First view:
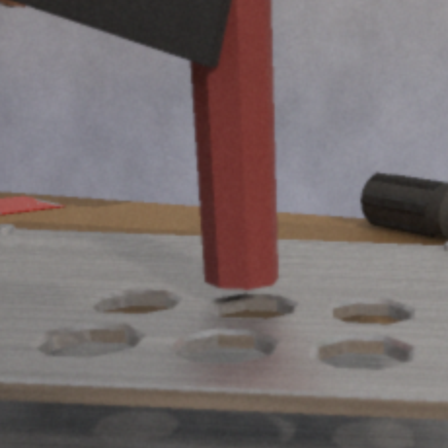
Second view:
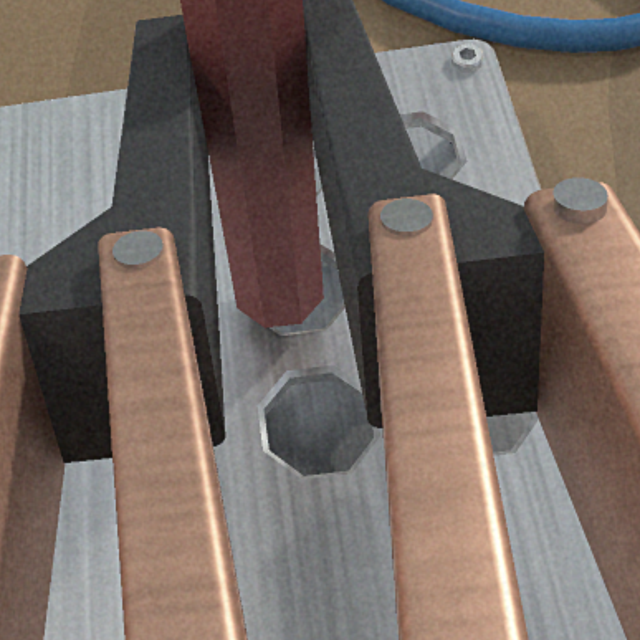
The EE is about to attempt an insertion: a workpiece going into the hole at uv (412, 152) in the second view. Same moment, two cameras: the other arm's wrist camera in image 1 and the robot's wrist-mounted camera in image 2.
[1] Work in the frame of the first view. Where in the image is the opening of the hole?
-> (362, 350)
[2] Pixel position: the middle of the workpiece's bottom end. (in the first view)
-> (242, 280)
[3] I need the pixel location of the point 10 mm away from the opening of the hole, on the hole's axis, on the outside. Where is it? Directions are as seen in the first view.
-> (363, 293)
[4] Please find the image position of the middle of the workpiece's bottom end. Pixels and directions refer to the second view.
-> (278, 287)
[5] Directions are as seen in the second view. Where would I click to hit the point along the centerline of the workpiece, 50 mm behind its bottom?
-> (251, 81)
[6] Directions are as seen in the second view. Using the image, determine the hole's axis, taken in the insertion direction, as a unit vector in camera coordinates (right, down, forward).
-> [0.13, 0.63, 0.76]
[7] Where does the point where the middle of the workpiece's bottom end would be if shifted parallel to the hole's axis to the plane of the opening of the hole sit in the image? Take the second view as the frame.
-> (280, 301)
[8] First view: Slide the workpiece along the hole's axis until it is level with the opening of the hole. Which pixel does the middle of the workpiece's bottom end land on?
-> (243, 301)
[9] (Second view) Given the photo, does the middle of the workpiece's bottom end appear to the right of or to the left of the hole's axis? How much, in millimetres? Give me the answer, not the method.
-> left, 23.0 mm
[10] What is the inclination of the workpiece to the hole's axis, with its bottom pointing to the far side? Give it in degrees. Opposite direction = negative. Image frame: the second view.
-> 0
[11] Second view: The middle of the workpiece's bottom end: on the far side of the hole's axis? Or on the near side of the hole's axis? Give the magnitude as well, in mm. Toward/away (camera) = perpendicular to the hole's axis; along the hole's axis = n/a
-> near side, 29.4 mm
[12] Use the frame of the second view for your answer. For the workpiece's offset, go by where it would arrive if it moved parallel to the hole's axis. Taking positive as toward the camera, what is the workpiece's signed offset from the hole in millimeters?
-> +29.4 mm
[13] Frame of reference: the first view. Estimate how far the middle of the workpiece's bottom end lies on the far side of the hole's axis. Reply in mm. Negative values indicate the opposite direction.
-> 30.2
